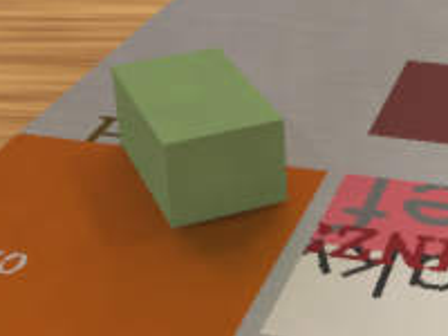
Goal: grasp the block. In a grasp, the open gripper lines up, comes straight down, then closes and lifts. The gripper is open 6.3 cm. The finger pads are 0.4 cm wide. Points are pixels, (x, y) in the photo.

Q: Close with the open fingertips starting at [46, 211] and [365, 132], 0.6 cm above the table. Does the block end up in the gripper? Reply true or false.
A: true
